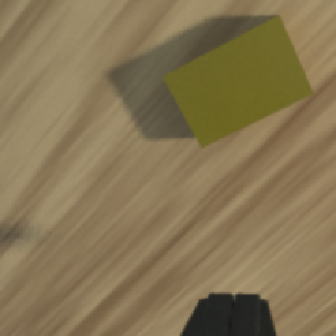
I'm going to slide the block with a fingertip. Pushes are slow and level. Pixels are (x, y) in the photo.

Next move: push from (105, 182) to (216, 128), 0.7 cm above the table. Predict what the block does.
It slides, and turns counterclockwise by about 20° (seen from above).
